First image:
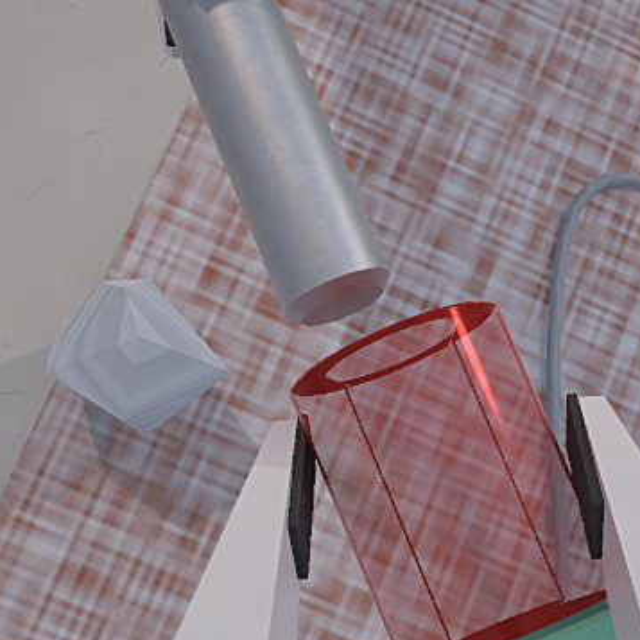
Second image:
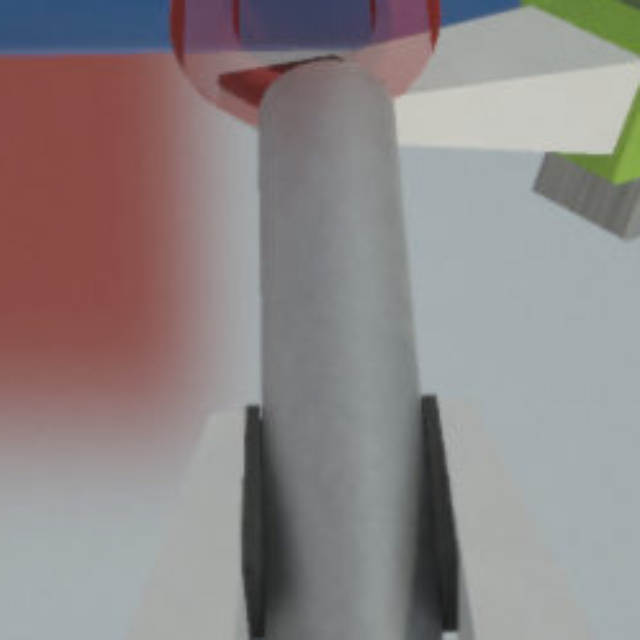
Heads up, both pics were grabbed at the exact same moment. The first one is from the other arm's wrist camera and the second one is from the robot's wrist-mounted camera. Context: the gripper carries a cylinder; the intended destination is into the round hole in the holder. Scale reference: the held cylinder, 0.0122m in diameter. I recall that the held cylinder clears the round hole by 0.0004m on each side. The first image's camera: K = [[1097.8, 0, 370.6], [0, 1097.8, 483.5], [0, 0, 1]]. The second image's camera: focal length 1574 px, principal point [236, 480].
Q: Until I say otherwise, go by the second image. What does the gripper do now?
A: Shift the cylinder 1.6 mm left and 3.9 mm to the near side. Then slide it straight in.
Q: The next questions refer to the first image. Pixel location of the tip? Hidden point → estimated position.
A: [343, 306]
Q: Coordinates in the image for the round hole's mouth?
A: [393, 350]
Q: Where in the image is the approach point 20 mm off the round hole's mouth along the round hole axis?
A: [323, 185]
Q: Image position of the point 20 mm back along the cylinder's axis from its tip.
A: [274, 139]
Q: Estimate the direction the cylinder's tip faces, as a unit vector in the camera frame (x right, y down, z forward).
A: [0.37, 0.92, -0.10]
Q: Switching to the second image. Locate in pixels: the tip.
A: [325, 105]
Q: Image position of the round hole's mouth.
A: [304, 29]
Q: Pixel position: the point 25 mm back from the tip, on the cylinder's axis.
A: [336, 310]
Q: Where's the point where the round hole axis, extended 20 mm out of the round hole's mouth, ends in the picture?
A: [311, 182]
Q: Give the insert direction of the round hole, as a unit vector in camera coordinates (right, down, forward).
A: [0.00, -0.80, 0.60]
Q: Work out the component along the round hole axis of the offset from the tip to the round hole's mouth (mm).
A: 5.9 mm
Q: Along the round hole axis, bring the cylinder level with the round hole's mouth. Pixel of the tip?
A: [323, 62]
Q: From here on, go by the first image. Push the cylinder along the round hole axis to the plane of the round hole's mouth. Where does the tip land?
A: [364, 357]
